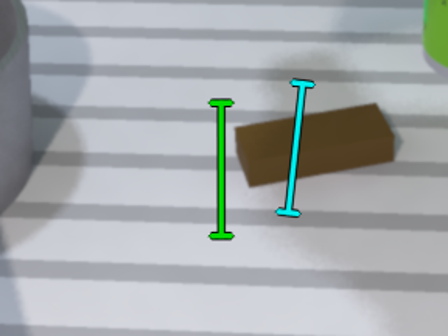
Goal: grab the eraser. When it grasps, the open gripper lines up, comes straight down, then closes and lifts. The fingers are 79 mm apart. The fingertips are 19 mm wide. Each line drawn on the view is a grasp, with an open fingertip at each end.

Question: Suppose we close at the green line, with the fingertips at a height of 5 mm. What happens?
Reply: It slips out as the fingers close.
